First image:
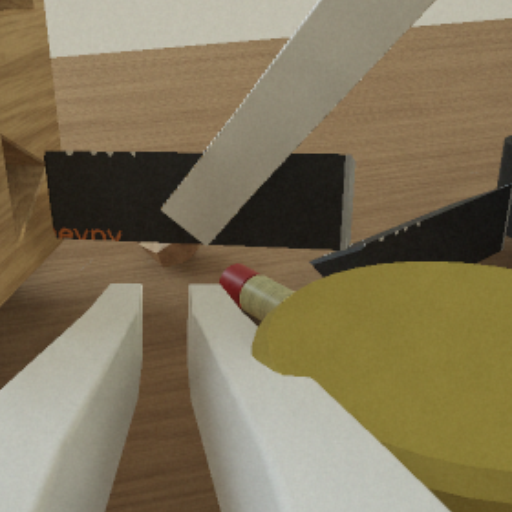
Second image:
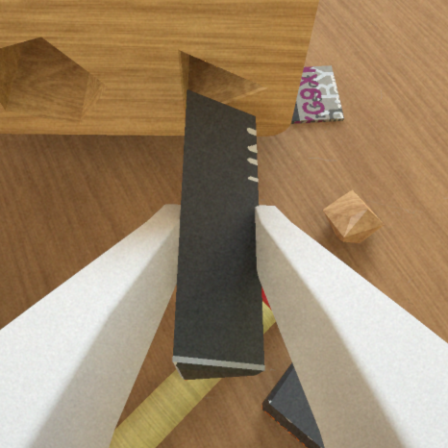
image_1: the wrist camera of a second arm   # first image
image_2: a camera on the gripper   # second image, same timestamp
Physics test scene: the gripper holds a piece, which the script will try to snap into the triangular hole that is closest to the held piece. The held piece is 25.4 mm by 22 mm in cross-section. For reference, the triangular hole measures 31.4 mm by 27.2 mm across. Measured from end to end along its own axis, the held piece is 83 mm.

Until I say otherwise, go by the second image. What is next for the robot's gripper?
It's lined up and straight, so slide it straight in.
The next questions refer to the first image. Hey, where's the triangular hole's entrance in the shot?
(23, 183)
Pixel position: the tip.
(56, 187)
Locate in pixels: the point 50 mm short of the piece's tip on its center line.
(229, 191)
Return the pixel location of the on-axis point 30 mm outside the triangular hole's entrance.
(123, 186)
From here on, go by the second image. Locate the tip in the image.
(211, 112)
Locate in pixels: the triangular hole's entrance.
(210, 87)
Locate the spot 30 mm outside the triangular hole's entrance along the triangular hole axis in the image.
(208, 162)
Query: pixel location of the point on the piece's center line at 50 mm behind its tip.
(208, 253)
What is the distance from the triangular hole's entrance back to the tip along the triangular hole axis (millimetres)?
10 mm
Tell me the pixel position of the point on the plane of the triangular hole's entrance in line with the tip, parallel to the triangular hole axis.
(211, 90)
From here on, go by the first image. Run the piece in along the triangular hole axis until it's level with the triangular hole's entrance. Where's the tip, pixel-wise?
(25, 186)
